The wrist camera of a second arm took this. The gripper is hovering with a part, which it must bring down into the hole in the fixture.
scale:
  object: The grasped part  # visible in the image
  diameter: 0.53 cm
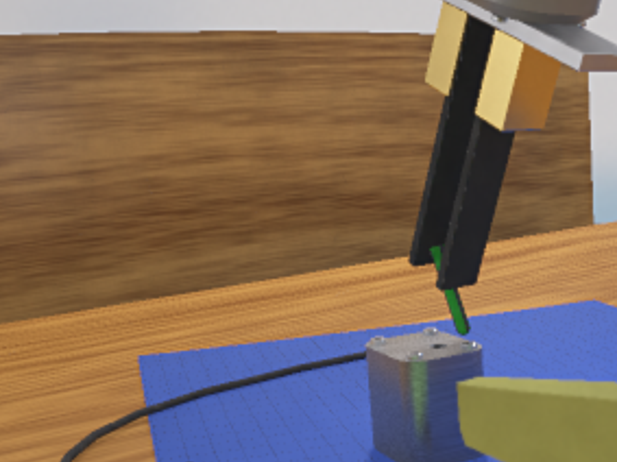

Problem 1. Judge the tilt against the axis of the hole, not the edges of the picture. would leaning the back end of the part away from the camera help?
no

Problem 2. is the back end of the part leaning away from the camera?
yes

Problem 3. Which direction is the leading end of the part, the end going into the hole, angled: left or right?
right

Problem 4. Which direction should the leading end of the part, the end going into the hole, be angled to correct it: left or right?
left

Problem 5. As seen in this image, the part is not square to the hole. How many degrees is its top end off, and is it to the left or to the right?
15 degrees, to the left

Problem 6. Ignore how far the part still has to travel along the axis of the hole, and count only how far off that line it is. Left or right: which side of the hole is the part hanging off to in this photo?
right

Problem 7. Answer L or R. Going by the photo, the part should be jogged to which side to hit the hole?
L
